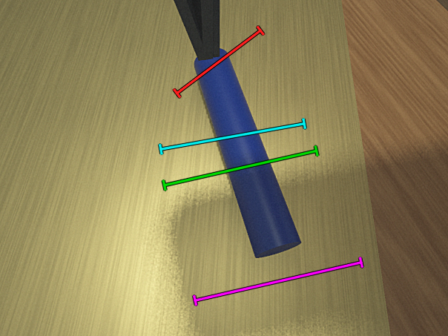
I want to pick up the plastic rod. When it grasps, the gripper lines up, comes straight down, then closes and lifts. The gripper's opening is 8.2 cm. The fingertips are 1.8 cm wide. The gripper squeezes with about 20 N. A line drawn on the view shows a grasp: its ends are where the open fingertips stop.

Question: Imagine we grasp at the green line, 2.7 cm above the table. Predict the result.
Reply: The fingers miss it, and close on air.
